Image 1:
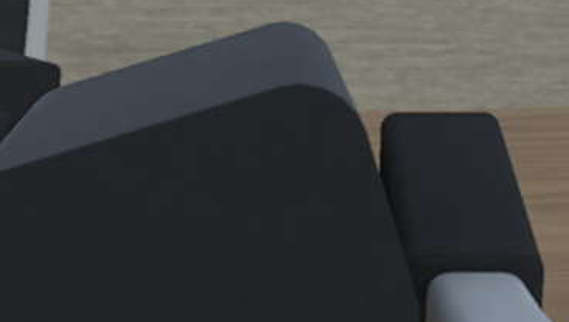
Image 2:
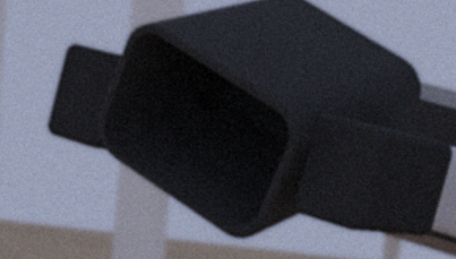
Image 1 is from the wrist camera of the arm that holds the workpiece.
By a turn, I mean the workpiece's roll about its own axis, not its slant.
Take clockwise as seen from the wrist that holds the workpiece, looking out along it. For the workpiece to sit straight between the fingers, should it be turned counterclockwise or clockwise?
Clockwise
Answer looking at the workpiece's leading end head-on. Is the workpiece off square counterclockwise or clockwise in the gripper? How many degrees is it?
17° clockwise
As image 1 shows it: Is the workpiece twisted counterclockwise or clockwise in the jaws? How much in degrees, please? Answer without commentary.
17° counterclockwise
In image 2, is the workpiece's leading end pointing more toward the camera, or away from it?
Toward
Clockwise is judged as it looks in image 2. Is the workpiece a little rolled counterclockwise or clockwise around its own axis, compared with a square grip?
Clockwise
